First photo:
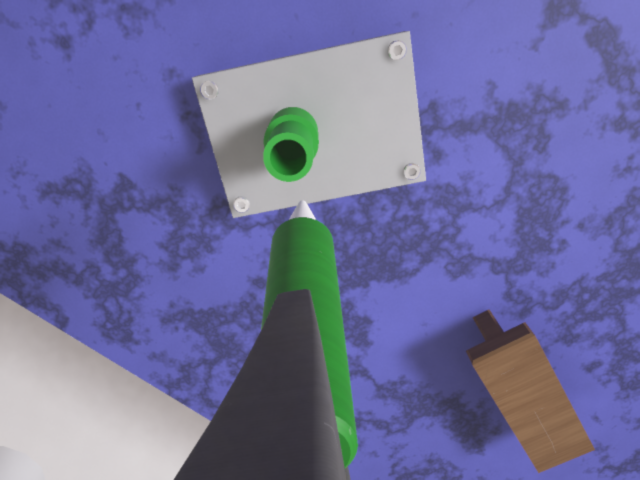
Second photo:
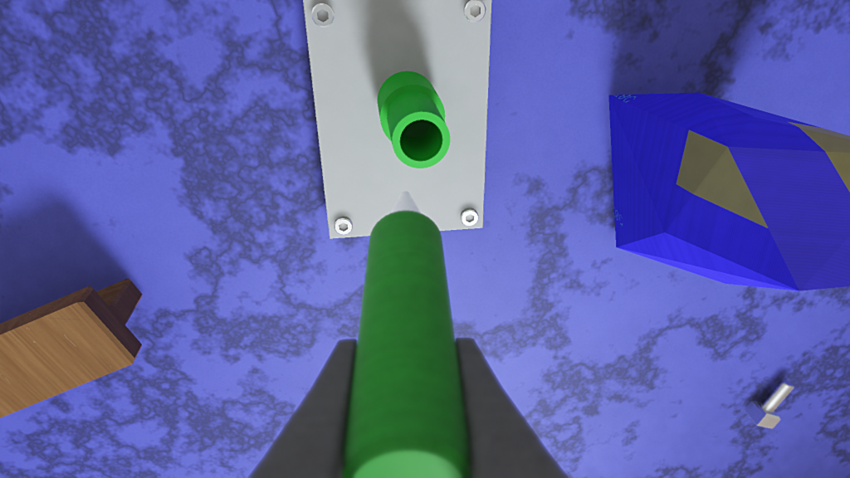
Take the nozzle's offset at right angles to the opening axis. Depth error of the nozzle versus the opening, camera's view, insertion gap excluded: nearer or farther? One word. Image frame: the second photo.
farther
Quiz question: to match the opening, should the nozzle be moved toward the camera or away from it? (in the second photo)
Toward it
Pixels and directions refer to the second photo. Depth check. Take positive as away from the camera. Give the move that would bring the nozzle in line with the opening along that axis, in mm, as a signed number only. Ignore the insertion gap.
-1.9
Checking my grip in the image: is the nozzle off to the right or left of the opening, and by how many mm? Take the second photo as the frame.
Left, 7.4 mm
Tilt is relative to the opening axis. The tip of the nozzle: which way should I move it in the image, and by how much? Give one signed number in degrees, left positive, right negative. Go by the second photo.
4.9°
